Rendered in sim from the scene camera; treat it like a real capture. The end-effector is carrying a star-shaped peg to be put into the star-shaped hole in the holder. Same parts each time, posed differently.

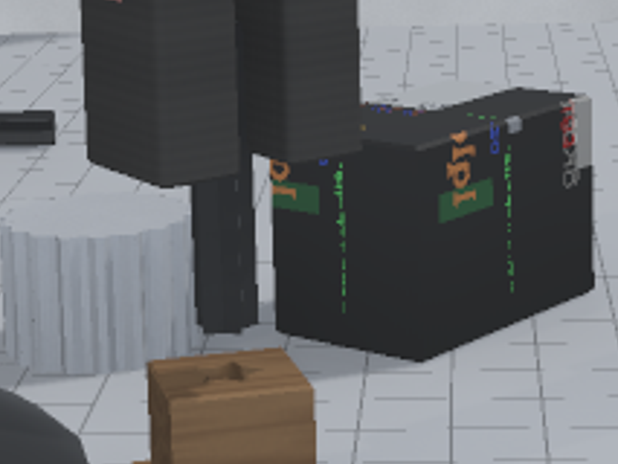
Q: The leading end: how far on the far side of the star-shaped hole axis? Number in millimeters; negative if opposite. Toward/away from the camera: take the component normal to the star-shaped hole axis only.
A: 0.2
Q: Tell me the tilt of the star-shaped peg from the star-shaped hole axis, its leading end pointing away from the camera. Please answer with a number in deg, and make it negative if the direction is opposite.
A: 0
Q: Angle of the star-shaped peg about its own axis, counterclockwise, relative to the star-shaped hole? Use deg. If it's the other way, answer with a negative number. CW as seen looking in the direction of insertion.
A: 0
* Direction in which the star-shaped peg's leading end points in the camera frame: [0.03, 0.99, 0.14]

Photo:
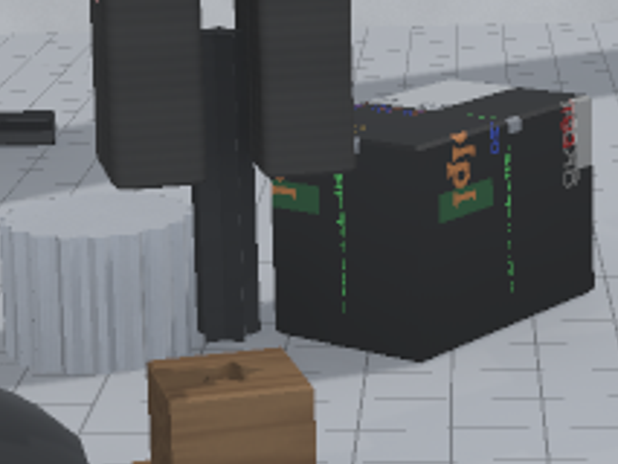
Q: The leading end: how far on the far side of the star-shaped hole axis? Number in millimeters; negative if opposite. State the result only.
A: 0.0
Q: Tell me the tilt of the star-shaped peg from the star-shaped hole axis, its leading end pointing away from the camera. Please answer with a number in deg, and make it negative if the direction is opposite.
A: 0
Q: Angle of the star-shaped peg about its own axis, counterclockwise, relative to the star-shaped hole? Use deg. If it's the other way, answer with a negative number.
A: 0
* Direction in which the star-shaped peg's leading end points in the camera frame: [0.03, 0.99, 0.14]

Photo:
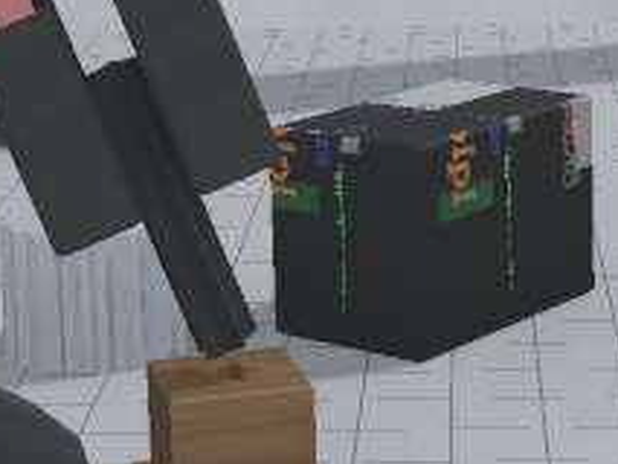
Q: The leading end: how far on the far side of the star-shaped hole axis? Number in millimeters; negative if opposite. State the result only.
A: 0.0
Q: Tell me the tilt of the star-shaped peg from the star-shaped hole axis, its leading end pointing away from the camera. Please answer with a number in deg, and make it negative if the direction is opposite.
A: 4
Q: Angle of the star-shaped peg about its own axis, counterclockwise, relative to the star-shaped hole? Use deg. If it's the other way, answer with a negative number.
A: 4
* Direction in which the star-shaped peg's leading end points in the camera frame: [0.36, 0.91, 0.21]

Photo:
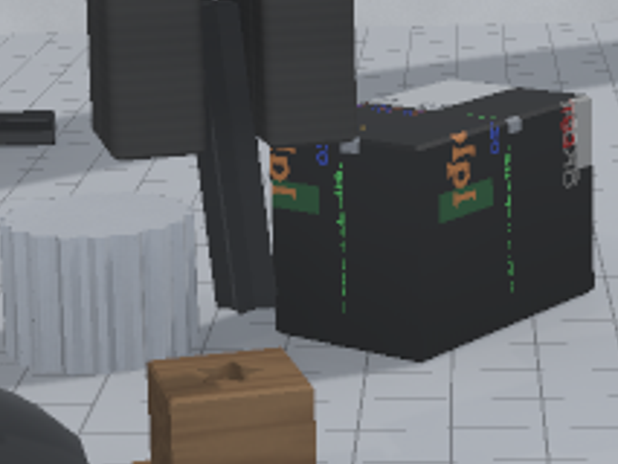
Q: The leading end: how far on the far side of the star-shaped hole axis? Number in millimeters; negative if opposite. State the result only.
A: -1.3
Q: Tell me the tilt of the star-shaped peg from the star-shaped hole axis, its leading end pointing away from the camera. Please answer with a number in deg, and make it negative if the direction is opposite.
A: 1
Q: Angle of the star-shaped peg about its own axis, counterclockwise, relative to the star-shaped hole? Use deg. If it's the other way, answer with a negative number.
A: 22
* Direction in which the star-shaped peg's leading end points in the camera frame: [0.12, 0.98, 0.16]

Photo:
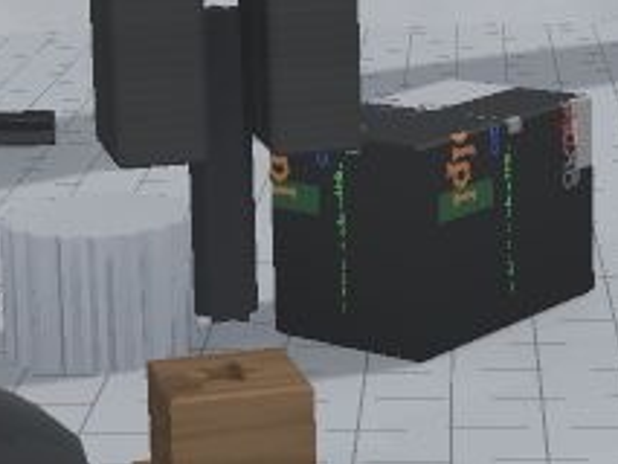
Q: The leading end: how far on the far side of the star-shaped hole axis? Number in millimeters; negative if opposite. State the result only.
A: -1.3
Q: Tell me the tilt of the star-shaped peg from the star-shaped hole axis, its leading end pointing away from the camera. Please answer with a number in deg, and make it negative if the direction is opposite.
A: 0
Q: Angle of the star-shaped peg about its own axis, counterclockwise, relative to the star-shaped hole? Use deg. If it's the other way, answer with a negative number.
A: 12
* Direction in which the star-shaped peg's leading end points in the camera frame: [0.03, 0.99, 0.14]

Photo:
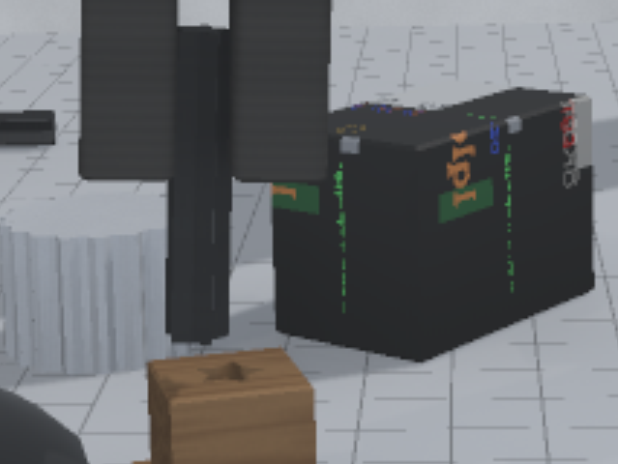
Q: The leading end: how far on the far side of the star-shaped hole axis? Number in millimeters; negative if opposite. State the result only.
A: -3.2
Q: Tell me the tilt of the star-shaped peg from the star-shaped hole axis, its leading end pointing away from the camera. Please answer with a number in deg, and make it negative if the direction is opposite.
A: -1
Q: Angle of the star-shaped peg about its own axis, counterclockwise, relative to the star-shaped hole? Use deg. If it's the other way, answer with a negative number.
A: -1
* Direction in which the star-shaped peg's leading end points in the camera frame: [-0.03, 0.99, 0.12]

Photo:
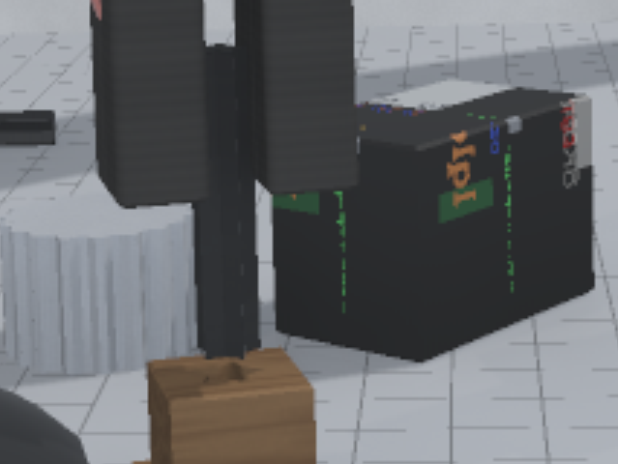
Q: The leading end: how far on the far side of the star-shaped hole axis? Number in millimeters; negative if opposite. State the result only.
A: 0.0
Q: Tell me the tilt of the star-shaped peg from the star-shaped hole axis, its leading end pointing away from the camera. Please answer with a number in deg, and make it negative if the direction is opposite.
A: 0
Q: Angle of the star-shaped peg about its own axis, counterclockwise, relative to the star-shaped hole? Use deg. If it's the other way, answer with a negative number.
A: 0
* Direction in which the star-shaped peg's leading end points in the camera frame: [0.03, 0.99, 0.14]

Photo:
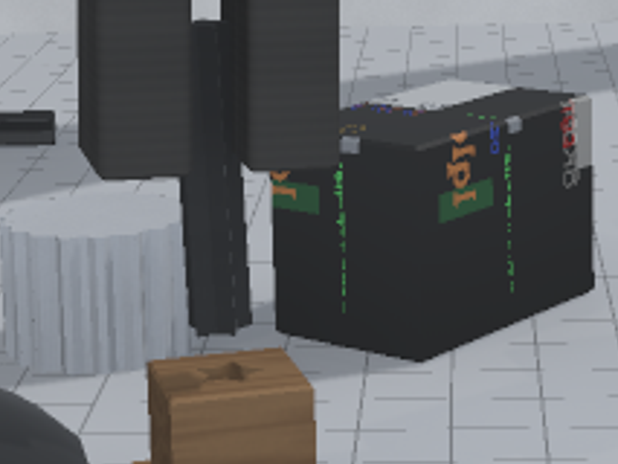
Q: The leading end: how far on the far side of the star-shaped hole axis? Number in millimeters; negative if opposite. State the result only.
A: -1.4
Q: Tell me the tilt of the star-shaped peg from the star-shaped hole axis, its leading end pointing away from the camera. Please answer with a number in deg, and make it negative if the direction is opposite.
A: 0
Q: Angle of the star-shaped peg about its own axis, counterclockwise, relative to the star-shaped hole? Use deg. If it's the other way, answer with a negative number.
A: 0
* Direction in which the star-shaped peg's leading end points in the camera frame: [0.06, 0.99, 0.14]
